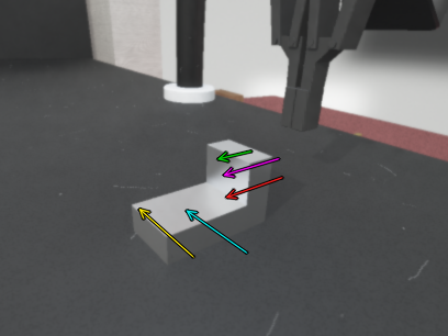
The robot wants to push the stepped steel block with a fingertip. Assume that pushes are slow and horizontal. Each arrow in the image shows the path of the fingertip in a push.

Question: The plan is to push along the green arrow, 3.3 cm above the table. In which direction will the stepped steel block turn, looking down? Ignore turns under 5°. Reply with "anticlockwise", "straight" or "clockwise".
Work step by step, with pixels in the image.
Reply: The push goes from (251, 151) to (218, 158).
In the image, it goes mostly left.
The center of mass is at (212, 201). Projected to the push's height, it's at (212, 173).
The push's line passes above the center of mass.
Pushing left, above the center of mass, turns it counterclockwise.
Answer: anticlockwise
